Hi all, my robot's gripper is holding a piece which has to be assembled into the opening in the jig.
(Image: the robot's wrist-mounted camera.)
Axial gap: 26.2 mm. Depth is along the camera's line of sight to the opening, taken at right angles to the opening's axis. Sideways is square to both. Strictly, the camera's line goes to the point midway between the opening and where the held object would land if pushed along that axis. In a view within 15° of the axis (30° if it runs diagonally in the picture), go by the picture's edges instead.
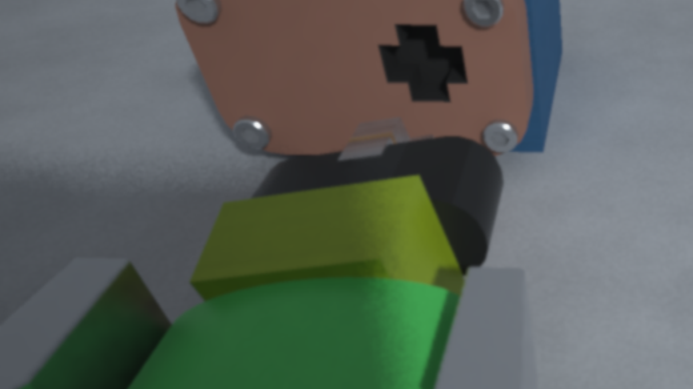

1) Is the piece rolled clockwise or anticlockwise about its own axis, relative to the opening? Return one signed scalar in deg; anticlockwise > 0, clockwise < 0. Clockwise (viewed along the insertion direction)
+10
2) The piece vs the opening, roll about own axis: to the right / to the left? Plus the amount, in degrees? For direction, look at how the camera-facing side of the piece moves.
left, 10°
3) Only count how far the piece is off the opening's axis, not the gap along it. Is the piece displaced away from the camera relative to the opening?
Yes
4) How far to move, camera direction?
1 mm toward the camera.
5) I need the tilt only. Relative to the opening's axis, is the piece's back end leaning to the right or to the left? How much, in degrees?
0°
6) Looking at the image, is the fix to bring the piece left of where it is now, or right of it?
The fix is to bring it left.
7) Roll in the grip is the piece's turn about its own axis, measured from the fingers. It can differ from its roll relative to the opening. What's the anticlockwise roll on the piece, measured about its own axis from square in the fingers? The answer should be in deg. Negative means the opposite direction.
+10
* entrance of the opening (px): (423, 64)
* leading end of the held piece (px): (398, 156)
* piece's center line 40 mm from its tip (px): (306, 357)
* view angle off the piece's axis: 37°
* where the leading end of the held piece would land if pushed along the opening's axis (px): (436, 77)
